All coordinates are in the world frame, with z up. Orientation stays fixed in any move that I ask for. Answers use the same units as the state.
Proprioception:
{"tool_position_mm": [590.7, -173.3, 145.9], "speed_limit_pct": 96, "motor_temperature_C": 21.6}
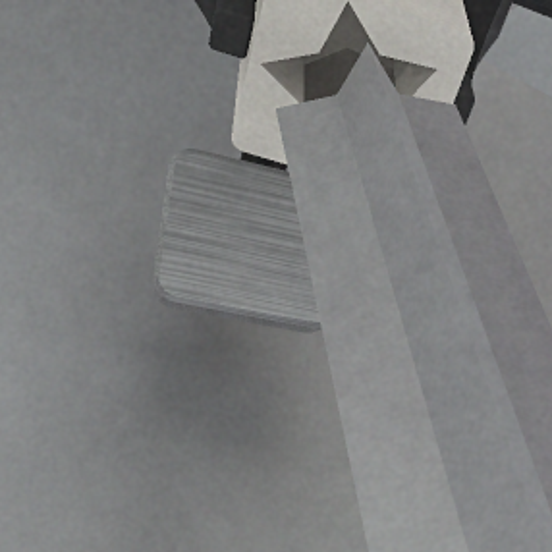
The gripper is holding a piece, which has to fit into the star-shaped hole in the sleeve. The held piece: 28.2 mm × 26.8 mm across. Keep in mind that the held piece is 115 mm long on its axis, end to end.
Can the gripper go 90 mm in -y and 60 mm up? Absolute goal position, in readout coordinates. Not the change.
[590.7, -263.3, 205.9]
